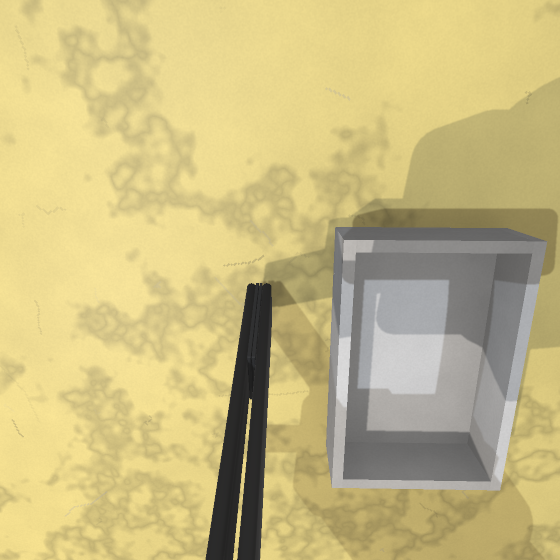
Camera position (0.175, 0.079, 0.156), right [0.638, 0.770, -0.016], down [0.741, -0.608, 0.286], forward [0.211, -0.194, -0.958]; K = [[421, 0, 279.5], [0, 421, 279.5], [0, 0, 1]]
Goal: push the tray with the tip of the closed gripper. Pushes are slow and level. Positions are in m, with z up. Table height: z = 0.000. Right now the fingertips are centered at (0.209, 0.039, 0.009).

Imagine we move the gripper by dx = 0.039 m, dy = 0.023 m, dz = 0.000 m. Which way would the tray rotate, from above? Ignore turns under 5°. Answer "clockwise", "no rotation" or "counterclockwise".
no rotation
